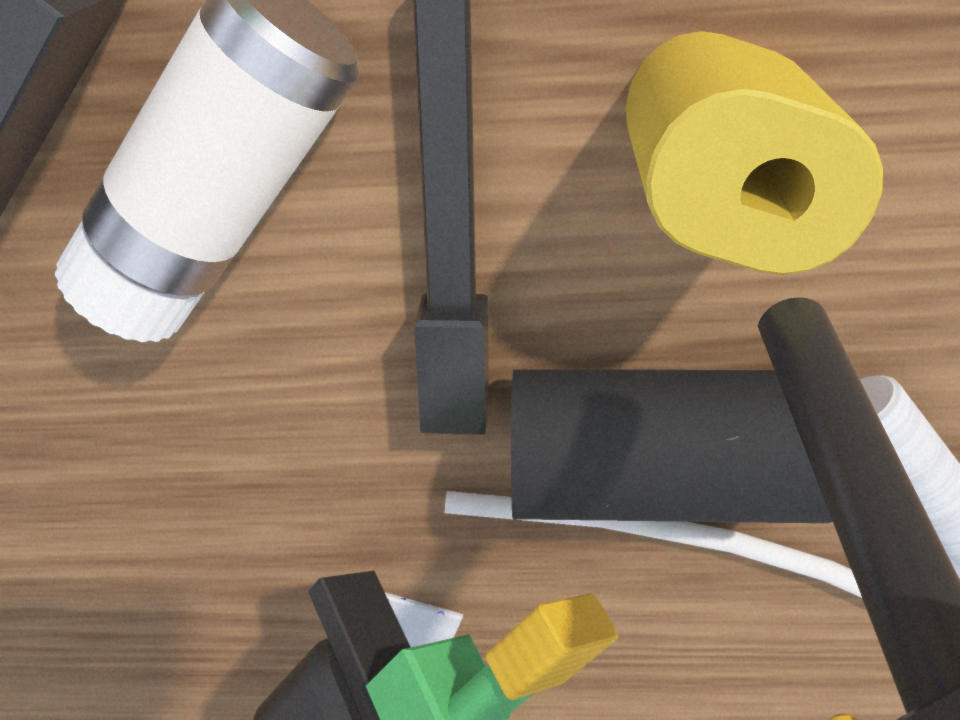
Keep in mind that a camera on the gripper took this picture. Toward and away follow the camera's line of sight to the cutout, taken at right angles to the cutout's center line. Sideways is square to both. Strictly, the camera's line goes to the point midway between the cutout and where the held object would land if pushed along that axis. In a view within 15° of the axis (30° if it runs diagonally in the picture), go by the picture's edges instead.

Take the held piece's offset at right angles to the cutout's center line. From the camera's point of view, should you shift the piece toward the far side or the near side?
The near side
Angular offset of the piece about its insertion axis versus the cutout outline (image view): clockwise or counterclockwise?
clockwise
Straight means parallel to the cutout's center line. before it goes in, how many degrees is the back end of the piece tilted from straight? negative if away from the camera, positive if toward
-6.3°
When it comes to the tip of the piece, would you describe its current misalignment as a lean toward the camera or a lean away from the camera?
Toward
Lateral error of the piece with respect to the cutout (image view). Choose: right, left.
Left
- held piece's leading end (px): (792, 326)
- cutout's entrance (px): (777, 193)
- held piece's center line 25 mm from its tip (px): (843, 442)
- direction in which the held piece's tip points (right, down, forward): [0.02, -0.60, 0.80]
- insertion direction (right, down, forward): [0.06, -0.51, 0.86]
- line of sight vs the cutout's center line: 24.8°
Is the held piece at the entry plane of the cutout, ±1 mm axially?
no
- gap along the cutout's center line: 14 mm
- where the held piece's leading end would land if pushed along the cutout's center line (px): (771, 284)
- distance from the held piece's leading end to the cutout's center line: 15 mm
